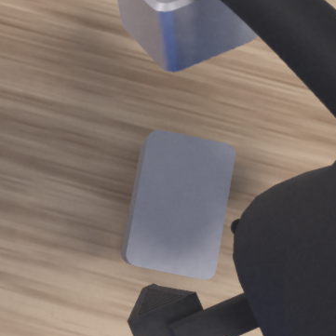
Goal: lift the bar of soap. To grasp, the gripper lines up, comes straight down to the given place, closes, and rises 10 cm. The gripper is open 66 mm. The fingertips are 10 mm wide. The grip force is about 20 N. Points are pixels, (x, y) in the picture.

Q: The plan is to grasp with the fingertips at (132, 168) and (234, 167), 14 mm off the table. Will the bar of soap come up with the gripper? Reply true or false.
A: true
